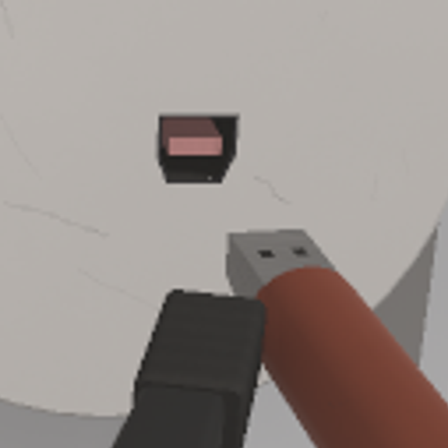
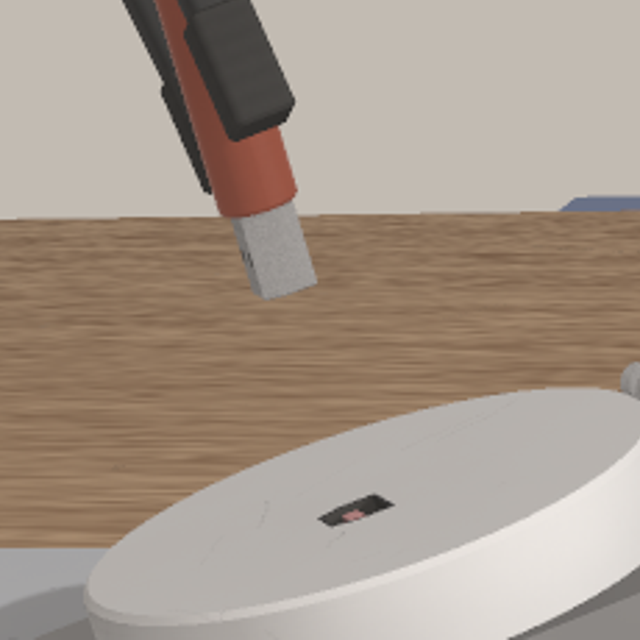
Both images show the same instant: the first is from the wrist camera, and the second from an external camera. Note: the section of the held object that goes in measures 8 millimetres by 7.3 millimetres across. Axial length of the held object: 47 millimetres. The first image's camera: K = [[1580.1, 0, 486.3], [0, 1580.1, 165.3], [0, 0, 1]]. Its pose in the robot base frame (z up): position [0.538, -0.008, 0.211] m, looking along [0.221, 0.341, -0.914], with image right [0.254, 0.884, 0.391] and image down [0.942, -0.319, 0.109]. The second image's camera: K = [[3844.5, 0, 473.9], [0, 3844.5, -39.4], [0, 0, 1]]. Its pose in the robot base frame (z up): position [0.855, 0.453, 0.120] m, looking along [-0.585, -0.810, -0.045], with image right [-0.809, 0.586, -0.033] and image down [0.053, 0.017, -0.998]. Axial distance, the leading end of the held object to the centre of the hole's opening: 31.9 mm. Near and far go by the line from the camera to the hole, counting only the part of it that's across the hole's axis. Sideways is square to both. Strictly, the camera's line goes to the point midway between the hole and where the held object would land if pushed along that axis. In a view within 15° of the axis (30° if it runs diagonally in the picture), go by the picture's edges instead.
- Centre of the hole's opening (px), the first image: (196, 148)
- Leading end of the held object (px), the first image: (262, 262)
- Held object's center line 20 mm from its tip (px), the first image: (328, 353)
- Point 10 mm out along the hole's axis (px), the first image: (215, 180)
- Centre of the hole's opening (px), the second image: (354, 511)
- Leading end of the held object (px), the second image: (284, 288)
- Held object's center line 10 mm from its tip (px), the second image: (263, 218)
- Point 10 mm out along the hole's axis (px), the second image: (332, 441)
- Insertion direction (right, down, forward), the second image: [0.29, 0.95, 0.13]
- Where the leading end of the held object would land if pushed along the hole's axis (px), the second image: (354, 511)
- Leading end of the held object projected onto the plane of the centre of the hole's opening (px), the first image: (196, 149)
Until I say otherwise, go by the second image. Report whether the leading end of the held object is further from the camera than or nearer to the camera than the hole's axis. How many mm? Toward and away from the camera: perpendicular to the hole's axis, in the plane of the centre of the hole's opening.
0.0 mm
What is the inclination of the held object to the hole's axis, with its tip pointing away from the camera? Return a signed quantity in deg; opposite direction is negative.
3.3
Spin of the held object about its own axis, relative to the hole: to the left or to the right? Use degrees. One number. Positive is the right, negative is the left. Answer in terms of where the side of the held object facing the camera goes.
0.0
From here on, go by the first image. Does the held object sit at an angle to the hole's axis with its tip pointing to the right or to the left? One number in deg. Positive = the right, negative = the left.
-2.9
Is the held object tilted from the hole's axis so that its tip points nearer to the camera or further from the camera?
Nearer
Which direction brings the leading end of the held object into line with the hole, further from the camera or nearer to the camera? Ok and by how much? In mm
0.1 mm nearer
